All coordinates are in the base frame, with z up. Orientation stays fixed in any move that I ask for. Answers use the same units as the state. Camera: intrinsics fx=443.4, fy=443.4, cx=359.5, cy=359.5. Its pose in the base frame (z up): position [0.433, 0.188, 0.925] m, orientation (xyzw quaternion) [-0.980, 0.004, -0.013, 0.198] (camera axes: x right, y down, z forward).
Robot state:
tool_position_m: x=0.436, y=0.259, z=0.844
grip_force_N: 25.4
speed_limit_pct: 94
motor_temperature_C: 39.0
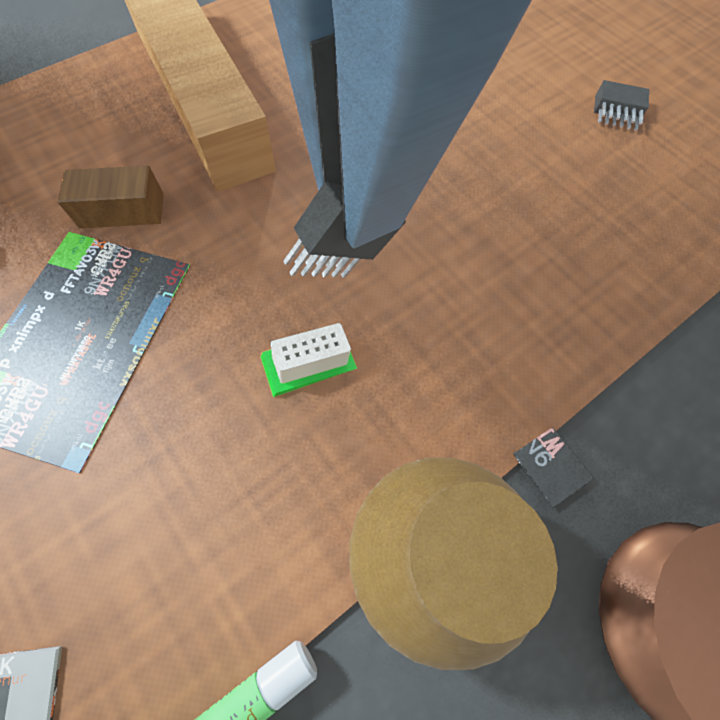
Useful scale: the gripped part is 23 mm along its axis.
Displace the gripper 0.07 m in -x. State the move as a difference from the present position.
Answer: x=-0.070, y=0.000, z=0.000
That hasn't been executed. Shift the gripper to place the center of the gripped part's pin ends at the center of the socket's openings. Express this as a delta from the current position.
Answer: x=-0.005, y=-0.002, z=-0.043
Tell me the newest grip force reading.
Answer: 25.4 N
